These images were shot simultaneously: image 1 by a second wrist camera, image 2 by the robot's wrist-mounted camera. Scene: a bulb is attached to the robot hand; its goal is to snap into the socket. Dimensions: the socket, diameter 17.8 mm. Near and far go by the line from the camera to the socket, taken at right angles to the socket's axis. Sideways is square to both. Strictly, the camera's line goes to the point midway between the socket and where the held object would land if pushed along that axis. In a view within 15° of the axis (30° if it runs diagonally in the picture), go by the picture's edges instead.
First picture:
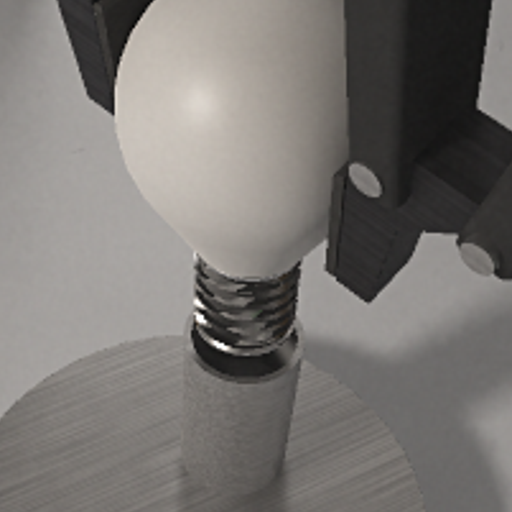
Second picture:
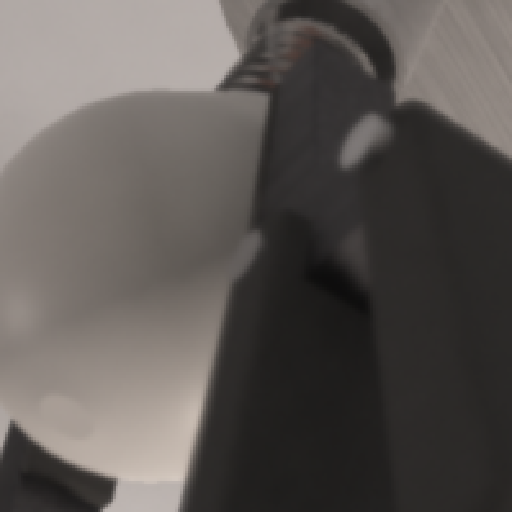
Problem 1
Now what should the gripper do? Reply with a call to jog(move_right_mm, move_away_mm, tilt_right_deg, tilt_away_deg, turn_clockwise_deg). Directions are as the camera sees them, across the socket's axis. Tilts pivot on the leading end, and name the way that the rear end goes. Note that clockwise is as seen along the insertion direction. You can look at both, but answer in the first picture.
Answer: jog(0.3, -0.2, 2, -5, 0)
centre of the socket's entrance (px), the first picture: (244, 335)
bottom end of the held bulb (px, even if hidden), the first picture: (244, 321)
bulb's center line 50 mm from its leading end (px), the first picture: (261, 36)
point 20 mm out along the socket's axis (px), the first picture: (253, 250)
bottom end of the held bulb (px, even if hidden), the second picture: (315, 76)
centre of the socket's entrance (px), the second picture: (325, 60)
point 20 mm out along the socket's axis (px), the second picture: (272, 152)
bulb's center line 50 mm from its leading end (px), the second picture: (111, 356)
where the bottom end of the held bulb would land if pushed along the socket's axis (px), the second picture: (323, 62)
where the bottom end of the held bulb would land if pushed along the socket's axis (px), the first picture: (243, 334)
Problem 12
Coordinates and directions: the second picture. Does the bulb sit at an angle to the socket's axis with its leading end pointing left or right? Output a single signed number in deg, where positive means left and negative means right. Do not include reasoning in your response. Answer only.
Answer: -4
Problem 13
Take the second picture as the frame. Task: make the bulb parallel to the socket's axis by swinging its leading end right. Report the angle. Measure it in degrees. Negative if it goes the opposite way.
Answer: -4
